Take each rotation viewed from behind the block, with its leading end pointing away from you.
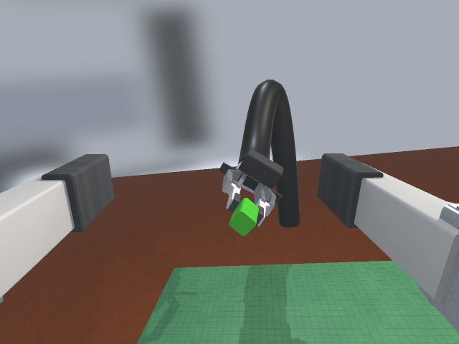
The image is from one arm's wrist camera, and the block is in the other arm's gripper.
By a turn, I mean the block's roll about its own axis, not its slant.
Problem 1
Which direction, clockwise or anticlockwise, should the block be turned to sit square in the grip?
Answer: clockwise

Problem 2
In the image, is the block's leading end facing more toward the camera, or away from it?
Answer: toward
